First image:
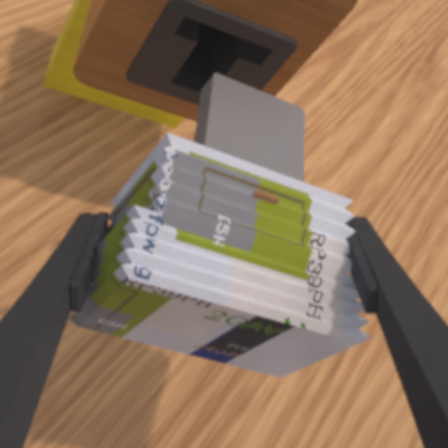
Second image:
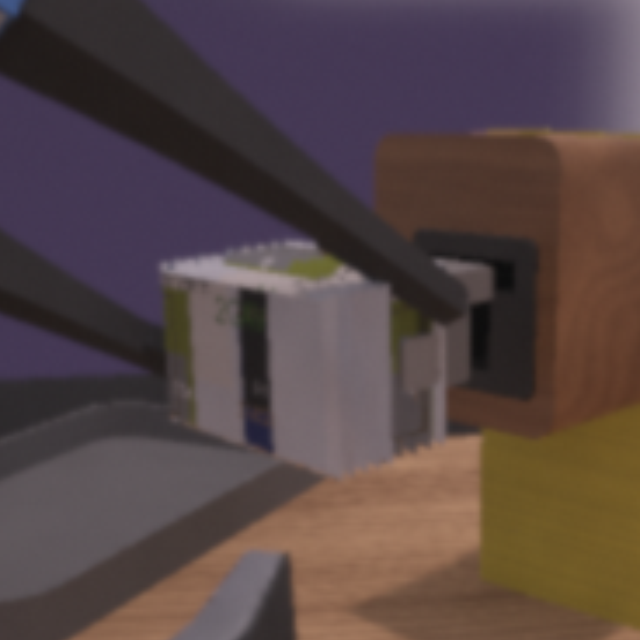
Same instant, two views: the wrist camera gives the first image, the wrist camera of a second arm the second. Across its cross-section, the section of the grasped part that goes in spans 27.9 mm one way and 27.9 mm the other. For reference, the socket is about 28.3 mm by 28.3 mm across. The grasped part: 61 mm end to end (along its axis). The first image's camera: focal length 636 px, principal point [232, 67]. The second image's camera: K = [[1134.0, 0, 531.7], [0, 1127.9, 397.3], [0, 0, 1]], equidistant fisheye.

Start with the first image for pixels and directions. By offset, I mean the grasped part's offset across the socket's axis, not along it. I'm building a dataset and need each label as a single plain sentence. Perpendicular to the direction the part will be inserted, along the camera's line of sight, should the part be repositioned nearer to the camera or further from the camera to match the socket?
It should be repositioned nearer to the camera.
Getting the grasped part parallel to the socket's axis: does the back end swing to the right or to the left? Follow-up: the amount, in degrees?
3 degrees right
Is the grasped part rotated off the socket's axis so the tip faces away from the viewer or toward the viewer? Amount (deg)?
1 degree toward
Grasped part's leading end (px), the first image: [236, 115]
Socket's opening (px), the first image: [208, 63]
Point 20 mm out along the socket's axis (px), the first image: [205, 116]
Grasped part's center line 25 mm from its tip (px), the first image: [228, 192]
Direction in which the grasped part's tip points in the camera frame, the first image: [0.08, -0.75, 0.66]
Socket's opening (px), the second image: [469, 312]
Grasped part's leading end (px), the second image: [449, 318]
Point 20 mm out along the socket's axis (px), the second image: [414, 322]
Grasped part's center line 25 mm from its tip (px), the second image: [370, 335]
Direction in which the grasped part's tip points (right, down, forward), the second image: [0.64, -0.20, 0.74]
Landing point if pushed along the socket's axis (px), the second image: [496, 309]
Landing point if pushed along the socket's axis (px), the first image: [237, 69]
